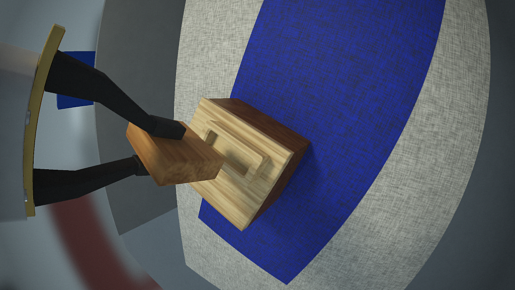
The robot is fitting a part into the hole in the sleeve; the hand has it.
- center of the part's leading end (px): [196, 148]
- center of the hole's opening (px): [225, 152]
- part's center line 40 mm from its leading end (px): [153, 146]
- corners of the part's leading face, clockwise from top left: [182, 120], [225, 160], [214, 180], [174, 138]
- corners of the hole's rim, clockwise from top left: [209, 129], [252, 160], [243, 177], [202, 144]
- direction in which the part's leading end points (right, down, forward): [0.47, 0.04, 0.88]
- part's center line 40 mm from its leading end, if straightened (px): [155, 149]
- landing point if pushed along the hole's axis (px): [227, 147]
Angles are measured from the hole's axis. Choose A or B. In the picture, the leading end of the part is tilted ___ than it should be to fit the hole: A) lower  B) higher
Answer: A
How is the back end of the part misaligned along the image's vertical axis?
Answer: Tilted up
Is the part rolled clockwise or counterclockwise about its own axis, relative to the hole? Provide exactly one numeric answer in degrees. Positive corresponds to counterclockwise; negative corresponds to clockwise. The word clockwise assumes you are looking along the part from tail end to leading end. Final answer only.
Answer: -1
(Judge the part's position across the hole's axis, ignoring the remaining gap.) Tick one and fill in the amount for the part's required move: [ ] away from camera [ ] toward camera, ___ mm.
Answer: Away from camera, 3.1 mm
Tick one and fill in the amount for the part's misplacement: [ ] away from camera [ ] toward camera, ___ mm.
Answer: Toward camera, 3.1 mm
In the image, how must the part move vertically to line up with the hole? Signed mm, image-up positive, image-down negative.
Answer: -4.7 mm
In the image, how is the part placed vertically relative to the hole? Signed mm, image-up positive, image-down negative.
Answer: +4.7 mm
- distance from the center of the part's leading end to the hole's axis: 5.7 mm
